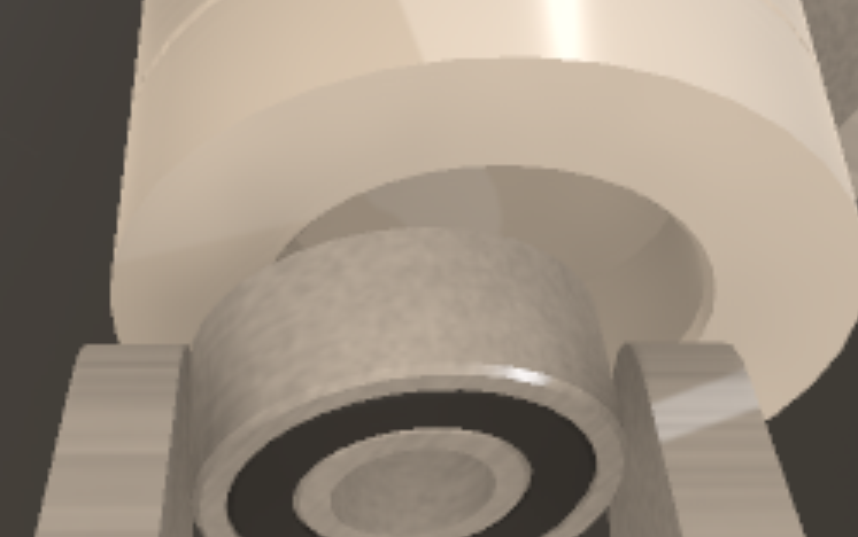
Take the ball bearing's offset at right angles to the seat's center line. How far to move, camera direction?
1.6 mm toward the camera.
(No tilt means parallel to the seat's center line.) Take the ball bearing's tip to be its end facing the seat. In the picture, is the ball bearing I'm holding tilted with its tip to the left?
Yes
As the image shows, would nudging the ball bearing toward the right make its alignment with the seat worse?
No
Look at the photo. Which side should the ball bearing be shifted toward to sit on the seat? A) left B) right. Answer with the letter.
B
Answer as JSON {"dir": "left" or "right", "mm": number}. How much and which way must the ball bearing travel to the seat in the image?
{"dir": "right", "mm": 4.2}
